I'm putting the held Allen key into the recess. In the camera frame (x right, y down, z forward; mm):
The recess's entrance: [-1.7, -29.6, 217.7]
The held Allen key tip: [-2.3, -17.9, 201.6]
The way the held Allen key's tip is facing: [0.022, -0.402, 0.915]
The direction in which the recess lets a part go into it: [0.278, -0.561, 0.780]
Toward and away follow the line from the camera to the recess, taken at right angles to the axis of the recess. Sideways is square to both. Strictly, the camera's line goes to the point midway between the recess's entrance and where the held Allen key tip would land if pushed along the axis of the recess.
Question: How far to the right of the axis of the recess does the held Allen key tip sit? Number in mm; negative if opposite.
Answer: 4.5

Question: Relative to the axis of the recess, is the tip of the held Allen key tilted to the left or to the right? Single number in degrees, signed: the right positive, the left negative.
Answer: -7

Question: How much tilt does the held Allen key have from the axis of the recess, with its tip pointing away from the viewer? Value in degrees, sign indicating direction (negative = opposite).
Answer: 18
